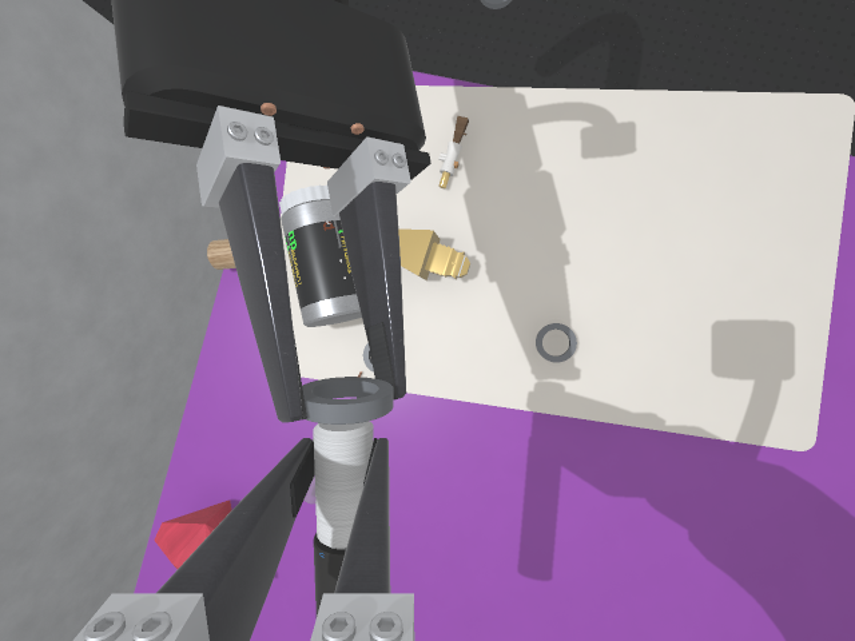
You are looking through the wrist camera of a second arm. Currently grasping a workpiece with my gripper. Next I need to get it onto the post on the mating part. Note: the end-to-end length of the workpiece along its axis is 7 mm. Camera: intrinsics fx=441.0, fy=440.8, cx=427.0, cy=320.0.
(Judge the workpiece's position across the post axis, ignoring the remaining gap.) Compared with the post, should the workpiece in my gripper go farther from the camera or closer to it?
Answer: It should go farther from the camera.
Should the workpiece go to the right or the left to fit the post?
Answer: It should go to the left.
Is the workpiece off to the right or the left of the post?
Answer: It's off to the right.
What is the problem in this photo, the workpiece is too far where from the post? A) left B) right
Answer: B
